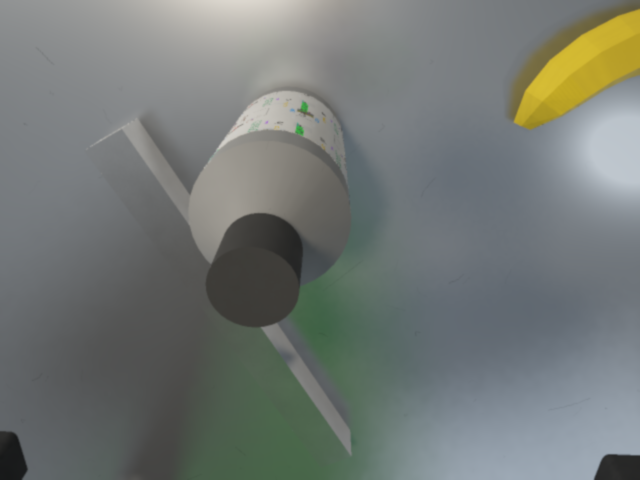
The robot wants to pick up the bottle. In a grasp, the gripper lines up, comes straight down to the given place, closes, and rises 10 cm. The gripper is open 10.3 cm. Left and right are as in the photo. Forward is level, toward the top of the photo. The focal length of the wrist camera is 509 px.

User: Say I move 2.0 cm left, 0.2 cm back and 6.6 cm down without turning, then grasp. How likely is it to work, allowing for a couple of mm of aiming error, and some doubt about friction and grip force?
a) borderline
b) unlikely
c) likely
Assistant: a

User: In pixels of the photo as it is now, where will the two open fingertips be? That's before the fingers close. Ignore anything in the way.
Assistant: [78, 275] and [422, 288]

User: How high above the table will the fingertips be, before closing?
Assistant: 16.7 cm

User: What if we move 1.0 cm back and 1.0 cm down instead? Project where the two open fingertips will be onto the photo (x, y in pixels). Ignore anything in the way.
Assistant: [62, 445] and [559, 463]

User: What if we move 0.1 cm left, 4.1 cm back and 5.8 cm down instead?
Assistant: [153, 394] and [475, 406]

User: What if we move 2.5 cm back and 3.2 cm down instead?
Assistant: [116, 421] and [514, 436]
